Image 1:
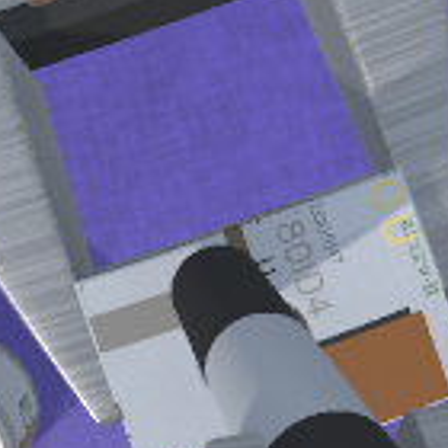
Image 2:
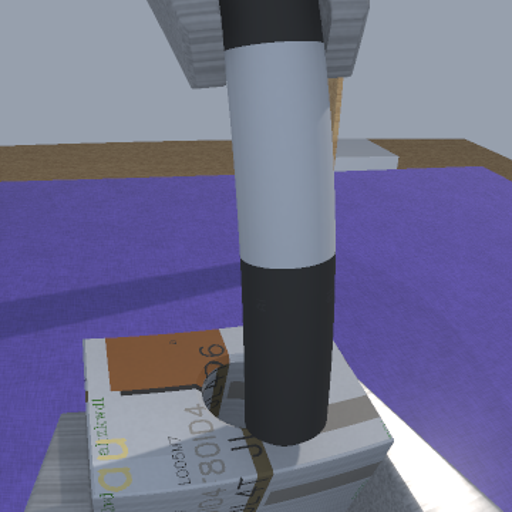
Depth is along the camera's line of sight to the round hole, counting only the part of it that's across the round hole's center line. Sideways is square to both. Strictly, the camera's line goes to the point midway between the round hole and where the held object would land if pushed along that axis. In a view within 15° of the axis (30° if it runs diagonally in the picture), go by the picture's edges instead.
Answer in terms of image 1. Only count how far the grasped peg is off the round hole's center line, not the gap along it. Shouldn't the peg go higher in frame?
No

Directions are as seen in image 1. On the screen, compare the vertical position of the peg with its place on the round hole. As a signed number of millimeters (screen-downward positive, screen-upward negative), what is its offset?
-10 mm

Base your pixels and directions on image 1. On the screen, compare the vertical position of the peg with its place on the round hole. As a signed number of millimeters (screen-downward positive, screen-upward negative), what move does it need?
+10 mm

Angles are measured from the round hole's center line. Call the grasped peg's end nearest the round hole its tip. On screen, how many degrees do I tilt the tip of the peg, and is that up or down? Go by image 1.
14°, down

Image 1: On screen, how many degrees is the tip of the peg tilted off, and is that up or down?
14°, up

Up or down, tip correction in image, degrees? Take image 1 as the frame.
Down 14°

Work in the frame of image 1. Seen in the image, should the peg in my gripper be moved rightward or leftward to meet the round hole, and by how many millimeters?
Rightward, 6 mm

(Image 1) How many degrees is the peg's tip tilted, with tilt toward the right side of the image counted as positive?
-10°

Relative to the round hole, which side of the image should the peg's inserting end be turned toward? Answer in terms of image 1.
Right

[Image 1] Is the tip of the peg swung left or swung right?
It's swung left.
